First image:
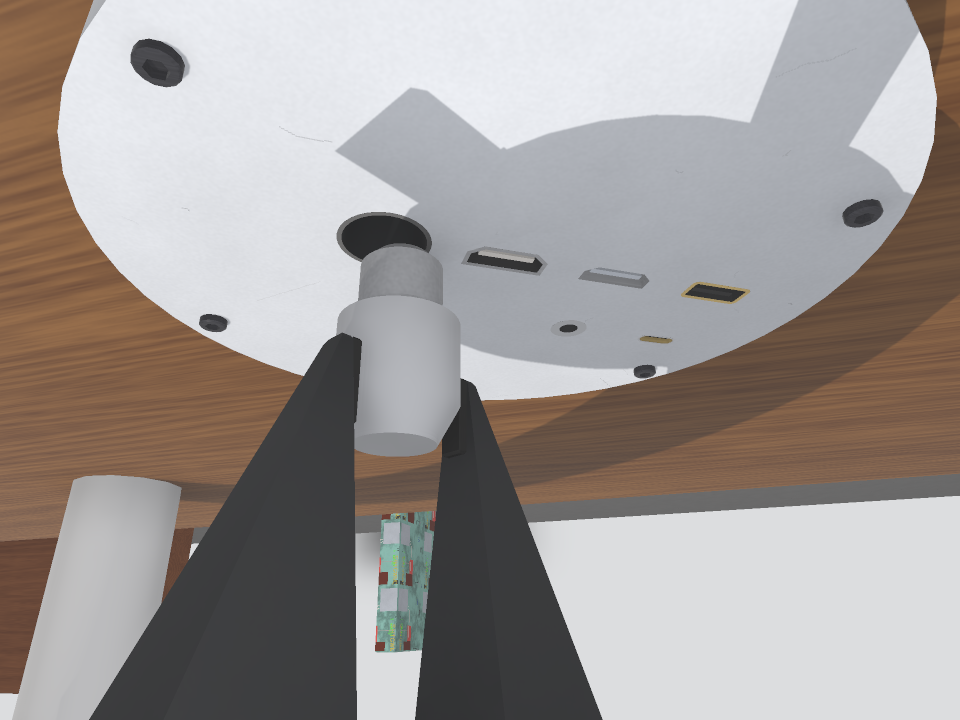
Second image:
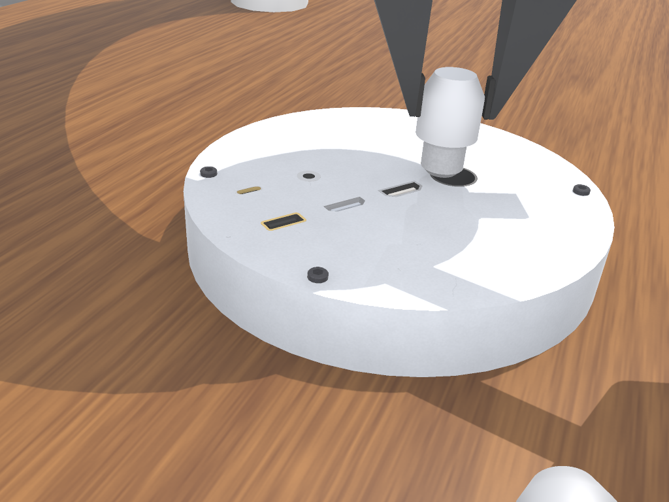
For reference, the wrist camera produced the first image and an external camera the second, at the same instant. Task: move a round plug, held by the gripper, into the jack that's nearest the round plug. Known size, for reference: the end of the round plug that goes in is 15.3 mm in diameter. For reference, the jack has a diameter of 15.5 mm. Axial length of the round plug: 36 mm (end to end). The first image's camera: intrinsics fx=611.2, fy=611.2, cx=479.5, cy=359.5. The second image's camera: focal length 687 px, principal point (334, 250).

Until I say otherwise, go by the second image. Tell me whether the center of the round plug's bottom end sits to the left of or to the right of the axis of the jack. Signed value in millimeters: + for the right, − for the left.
-4.7

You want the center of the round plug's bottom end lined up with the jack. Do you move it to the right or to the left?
Right
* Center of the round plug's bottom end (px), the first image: (402, 259)
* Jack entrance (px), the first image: (384, 241)
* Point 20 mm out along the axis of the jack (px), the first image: (378, 339)
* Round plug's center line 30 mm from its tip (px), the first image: (395, 410)
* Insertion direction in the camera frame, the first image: [-0.01, -0.91, 0.41]
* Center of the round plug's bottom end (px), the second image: (441, 171)
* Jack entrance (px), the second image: (453, 175)
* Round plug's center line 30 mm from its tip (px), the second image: (453, 90)
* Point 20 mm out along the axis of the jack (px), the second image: (462, 123)
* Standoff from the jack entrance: 1.5 mm
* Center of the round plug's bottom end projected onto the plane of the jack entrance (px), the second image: (440, 174)
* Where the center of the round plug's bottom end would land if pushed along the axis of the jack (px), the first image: (403, 252)

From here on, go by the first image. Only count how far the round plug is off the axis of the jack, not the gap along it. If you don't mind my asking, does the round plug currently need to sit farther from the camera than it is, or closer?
closer

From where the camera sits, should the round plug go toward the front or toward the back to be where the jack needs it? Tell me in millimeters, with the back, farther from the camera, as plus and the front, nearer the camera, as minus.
-3.3 mm
